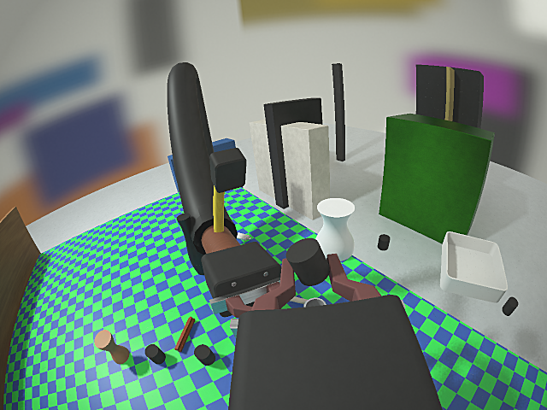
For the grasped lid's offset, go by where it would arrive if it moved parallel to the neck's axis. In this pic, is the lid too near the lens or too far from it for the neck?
Too far

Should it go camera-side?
Yes.

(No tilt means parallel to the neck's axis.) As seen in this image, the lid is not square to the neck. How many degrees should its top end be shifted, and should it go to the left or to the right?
20 degrees, to the right

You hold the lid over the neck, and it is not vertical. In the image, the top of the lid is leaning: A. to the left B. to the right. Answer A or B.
A
